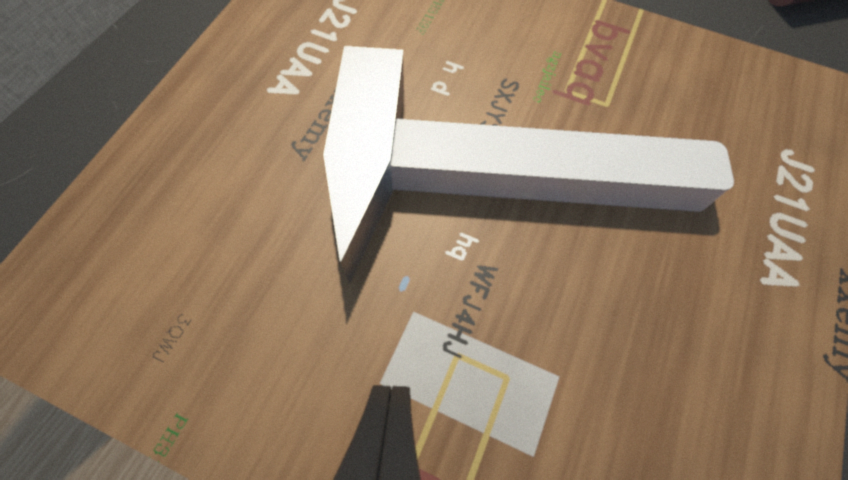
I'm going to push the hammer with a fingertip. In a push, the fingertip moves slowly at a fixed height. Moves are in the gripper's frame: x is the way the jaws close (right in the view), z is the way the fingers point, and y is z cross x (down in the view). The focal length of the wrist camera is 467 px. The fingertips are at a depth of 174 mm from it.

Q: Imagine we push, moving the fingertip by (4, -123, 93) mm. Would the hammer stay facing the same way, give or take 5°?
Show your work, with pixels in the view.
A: The push goes from (391, 393) to (419, 73).
In the view, it goes mostly up.
The center of mass is at (381, 143).
The push's line passes right of the center of mass.
Pushing up, right of the center of mass, turns it counterclockwise.
Answer: No
